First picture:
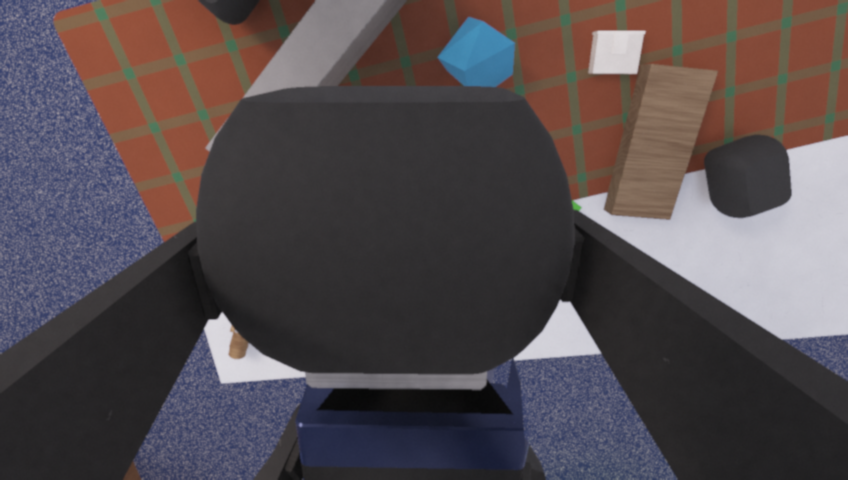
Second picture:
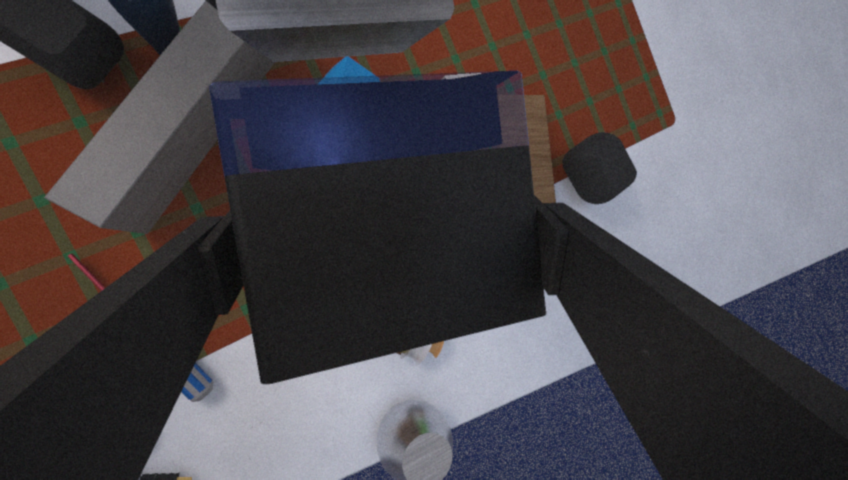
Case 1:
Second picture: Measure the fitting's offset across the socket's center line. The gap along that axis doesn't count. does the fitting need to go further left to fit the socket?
no
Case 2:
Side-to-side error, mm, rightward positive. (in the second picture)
-3.0 mm
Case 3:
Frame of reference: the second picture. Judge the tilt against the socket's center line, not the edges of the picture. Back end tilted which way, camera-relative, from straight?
Away from the camera.
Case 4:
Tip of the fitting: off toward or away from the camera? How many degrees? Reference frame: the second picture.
Toward, 2°
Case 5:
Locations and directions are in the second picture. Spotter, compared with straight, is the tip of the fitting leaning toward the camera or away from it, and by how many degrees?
Toward the camera, 2°
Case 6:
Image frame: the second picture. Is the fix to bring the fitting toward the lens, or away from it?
Away from the lens, 4.6 mm.
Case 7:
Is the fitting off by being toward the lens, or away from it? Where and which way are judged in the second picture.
Toward the lens, 4.6 mm.
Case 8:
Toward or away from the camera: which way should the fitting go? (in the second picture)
Away from the camera
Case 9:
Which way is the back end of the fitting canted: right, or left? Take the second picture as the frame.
It's canted left.
